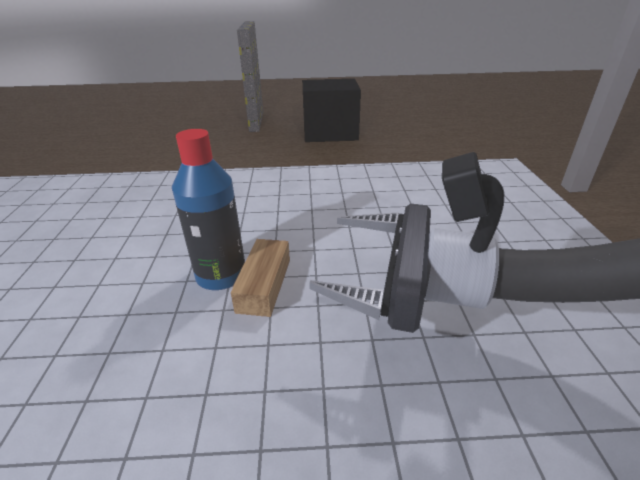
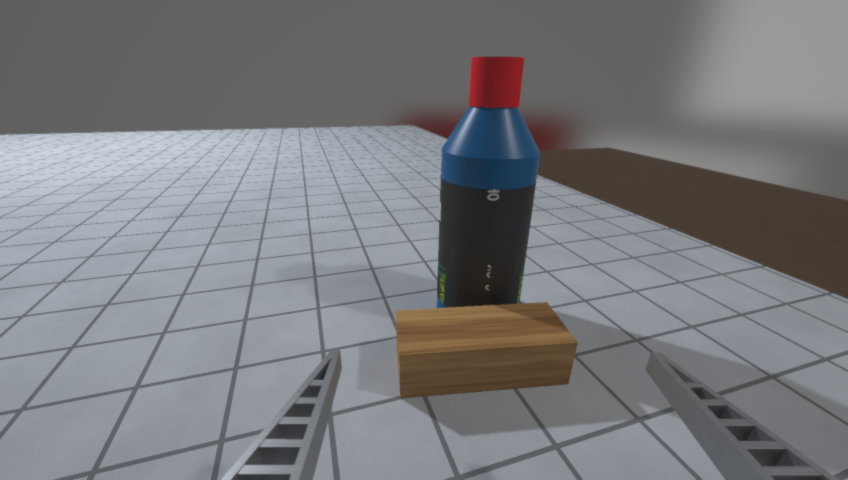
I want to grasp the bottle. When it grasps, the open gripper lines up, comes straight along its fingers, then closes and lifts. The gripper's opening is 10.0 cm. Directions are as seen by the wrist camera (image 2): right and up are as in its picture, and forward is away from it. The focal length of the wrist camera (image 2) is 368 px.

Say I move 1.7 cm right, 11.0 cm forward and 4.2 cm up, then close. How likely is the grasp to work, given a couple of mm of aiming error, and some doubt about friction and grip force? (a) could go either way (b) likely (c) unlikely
a

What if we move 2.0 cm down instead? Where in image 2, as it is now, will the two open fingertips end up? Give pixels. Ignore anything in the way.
(341, 422) and (648, 423)
